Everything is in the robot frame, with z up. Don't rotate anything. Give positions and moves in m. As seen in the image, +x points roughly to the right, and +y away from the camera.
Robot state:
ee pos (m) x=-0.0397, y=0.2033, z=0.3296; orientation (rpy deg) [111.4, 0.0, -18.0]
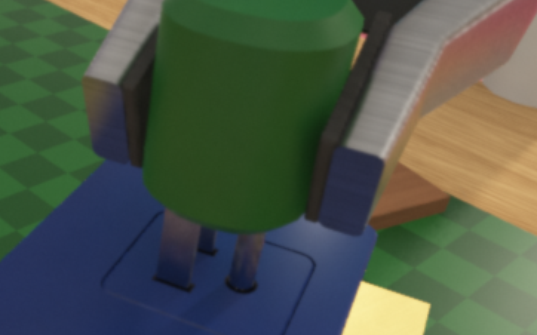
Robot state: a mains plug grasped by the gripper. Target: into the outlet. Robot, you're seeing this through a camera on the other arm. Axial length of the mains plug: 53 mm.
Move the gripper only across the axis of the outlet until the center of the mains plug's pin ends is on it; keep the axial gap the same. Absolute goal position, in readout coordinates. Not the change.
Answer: x=-0.0395, y=0.2035, z=0.3296
